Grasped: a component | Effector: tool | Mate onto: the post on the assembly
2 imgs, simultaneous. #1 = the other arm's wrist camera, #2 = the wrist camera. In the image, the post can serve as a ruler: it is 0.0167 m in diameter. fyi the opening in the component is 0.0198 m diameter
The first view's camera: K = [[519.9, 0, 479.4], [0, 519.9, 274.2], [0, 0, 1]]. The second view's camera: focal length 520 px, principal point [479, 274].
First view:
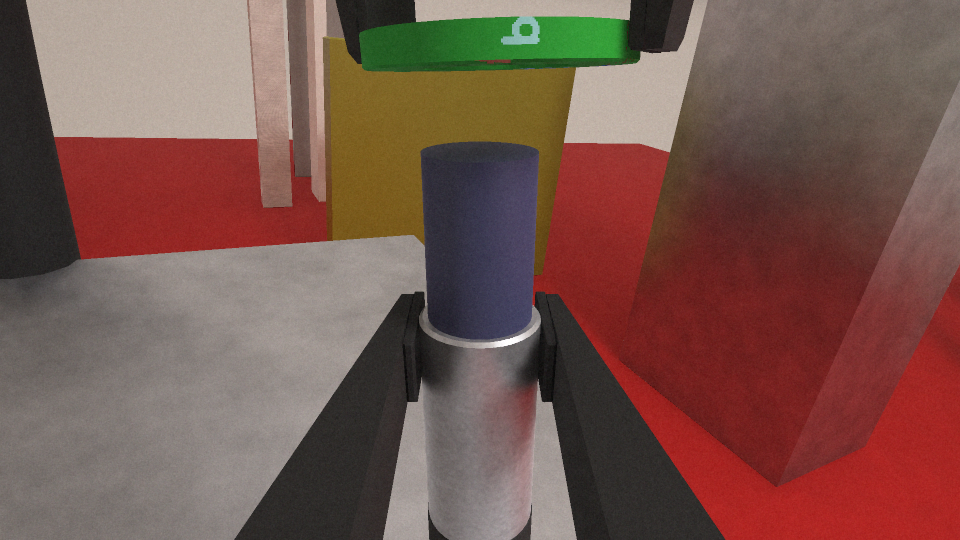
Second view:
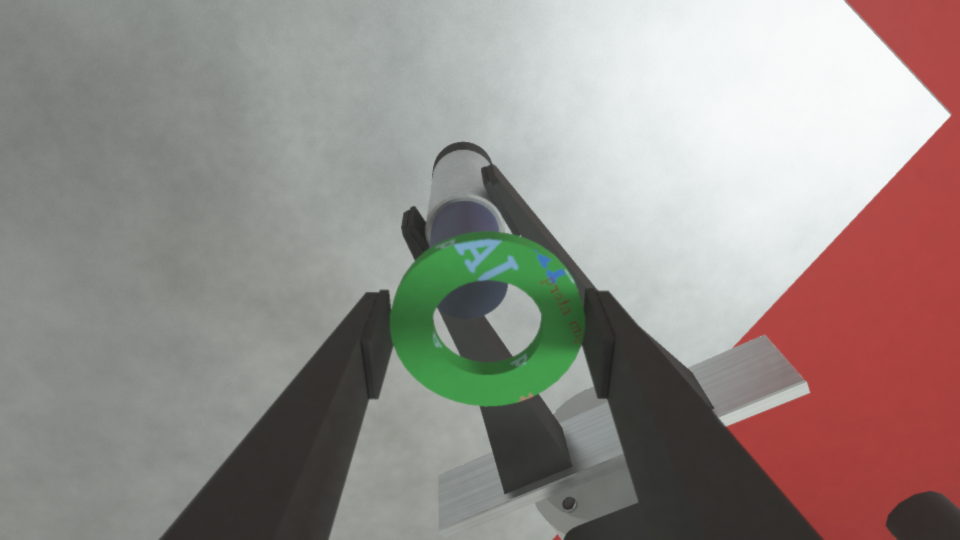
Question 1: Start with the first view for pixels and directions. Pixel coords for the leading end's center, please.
[499, 67]

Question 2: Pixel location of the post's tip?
[479, 150]

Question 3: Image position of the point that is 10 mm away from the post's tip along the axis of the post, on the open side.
[479, 75]

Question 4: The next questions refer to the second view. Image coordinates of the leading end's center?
[487, 318]

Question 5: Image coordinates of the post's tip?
[467, 284]

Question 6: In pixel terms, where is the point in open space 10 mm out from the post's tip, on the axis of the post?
[467, 310]

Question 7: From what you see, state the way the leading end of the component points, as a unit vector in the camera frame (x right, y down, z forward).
[0.01, -0.44, 0.90]

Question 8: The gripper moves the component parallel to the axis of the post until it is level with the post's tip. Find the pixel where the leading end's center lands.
[484, 288]

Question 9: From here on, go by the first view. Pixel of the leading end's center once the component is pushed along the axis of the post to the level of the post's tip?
[498, 154]

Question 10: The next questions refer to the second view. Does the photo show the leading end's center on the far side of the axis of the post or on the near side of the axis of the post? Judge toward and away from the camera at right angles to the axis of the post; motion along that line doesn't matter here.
far side

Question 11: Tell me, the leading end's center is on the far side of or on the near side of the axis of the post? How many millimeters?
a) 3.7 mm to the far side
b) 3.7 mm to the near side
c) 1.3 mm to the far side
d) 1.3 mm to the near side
c

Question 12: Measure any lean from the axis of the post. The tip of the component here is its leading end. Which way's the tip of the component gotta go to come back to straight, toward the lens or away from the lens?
Toward

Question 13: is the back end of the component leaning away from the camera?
no

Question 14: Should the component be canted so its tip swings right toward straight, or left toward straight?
Left

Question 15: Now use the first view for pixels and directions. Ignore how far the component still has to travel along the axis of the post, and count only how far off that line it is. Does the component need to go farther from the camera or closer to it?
Farther from the camera, by 2.6 mm.
